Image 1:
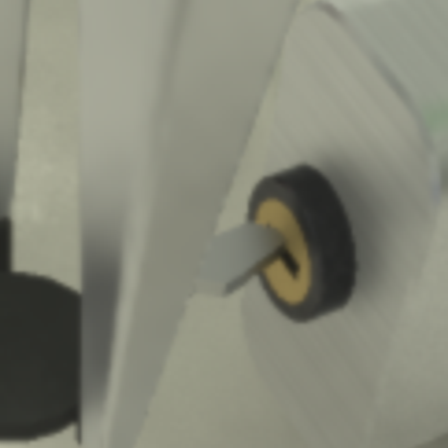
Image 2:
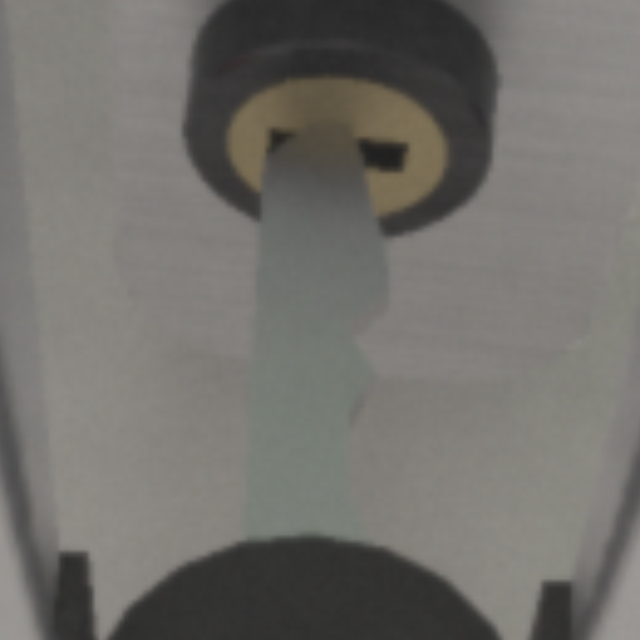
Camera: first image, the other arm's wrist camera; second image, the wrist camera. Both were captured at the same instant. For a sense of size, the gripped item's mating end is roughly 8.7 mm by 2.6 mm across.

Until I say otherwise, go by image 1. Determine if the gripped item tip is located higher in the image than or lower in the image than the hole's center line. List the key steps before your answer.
Tip at (281, 240), hole at (282, 252)
Gap along the axis ≈ 0.2 mm
Pushed straight in, it lands at (282, 240)
Its miss has a component of 11.1 px up in the image
Scale that way ≈ 7.29 px/mm
Offset = 11.1 / 7.29 = 1.5 mm
Final answer: higher

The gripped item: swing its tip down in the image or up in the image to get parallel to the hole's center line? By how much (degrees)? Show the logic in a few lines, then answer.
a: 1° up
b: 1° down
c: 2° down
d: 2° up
Tip at (281, 240)
30 mm back along its center line: (100, 316)
If it were straight, that would be at (95, 309)
The difference has a component of 8.5 px down in the image
At about 7.5 px/mm, that's 8.5 / 7.5 = 1.1 mm
Its rear end leans asin(1.1 / 30) = 2° that way, so its tip points up in the image
Final answer: c

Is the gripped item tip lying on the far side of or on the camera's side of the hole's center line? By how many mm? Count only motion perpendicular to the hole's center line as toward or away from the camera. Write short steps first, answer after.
Image 1: tip at (281, 240), hole at (282, 252)
Image 2: tip at (330, 135), hole at (336, 150)
Let g be the gap along the axis, d the offset away from image 1's camera, and s the offset downward in image 1
s ≈ -1.5 mm
In image 1 it looks -0.3 mm out along the axis: 0.89 g + 0.45 d = -0.3
In image 2 it looks -0.5 mm across the axis (right is positive): -0.64 d + 0.77 s = -0.5
Solving: g = 0.2 mm, d = -1.0 mm
Final answer: camera's side, 1.0 mm

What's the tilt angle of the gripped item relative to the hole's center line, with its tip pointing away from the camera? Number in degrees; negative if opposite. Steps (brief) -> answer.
Tip at (281, 240)
30 mm back along its center line: (100, 316)
If it were straight, that would be at (95, 309)
The difference has a component of 2.5 px towards the camera
At about 2.56 px/mm, that's 2.5 / 2.56 = 1.0 mm
Its rear end leans asin(1.0 / 30) = 2° that way, so its tip points away from the camera
Final answer: 2
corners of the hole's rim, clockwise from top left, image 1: (267, 221), (300, 265), (297, 282), (264, 238)
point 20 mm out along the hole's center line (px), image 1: (160, 297)
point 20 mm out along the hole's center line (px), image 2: (310, 409)
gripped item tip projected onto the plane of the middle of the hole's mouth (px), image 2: (330, 133)

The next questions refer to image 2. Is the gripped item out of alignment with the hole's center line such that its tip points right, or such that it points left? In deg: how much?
left, 3°

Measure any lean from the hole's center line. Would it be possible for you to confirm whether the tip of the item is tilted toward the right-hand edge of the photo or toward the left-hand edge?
It is tilted toward the left-hand edge.

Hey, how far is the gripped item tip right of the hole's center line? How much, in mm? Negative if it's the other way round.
-0.5
